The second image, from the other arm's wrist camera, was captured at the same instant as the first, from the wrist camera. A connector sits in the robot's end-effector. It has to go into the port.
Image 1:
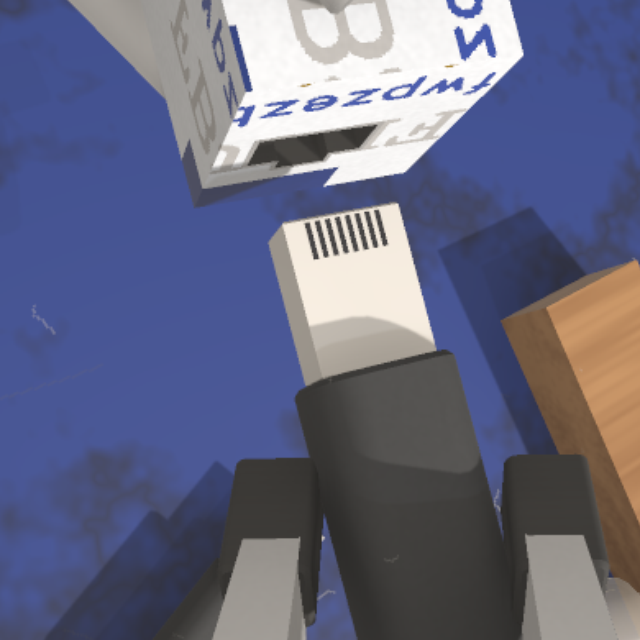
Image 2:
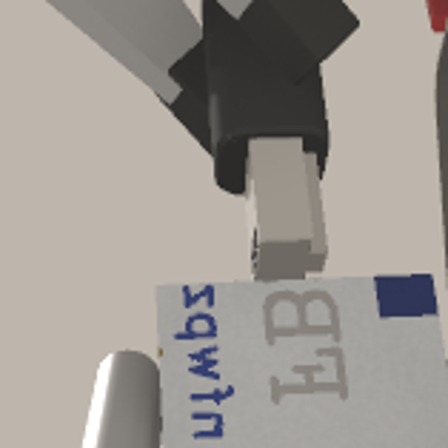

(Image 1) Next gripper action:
It's lined up and straight, so slide it straight in.
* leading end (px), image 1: (331, 220)
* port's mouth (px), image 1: (311, 145)
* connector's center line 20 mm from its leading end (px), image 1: (384, 421)
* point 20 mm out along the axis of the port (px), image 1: (363, 345)
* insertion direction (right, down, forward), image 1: [-0.25, -0.97, 0.00]
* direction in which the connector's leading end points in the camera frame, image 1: [-0.25, -0.97, 0.00]
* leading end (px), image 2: (282, 265)
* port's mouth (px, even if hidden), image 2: (288, 318)
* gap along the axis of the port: 7.6 mm
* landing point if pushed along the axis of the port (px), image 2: (287, 318)
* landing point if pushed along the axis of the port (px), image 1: (311, 144)
